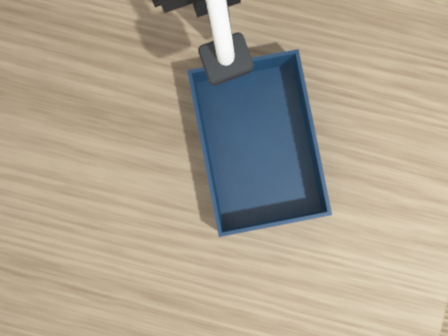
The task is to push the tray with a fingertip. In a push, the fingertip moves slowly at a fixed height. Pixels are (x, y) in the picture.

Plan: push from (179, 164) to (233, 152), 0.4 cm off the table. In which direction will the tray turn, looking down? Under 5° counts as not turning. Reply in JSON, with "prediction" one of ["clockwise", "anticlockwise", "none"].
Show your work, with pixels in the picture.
In the picture, it goes mostly right.
The center of mass is at (258, 145).
The push's line passes through the center of mass.
Pushing right, through the center of mass, slides it with almost no turn.
Answer: {"prediction": "none"}
